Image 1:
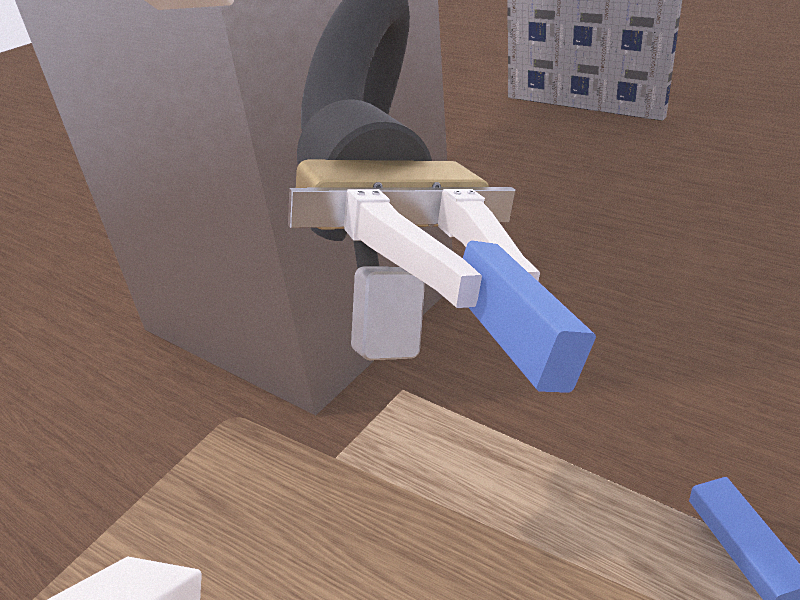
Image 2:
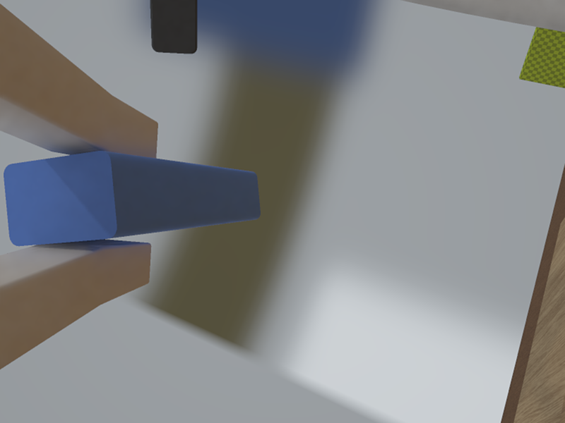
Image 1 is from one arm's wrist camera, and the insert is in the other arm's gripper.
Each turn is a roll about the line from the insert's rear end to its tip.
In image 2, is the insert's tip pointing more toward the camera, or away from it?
away
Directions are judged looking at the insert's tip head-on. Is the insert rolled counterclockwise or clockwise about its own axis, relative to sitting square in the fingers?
clockwise
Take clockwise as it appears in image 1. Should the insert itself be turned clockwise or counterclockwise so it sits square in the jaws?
counterclockwise
